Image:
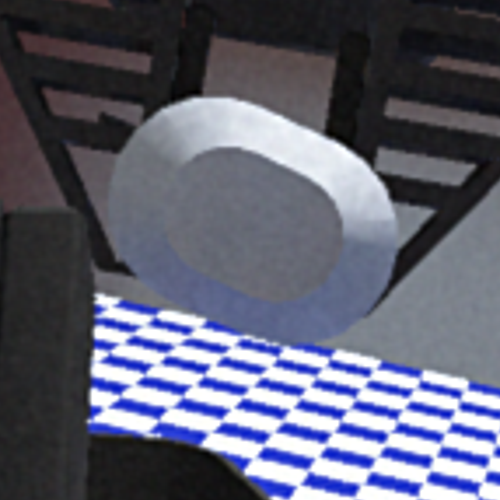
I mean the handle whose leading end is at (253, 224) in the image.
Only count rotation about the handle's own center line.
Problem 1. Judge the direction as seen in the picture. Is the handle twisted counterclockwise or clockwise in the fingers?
clockwise
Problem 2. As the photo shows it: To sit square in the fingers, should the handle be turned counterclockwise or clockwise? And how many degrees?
15.0° counterclockwise
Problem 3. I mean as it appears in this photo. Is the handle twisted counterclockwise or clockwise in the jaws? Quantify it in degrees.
15.0° clockwise
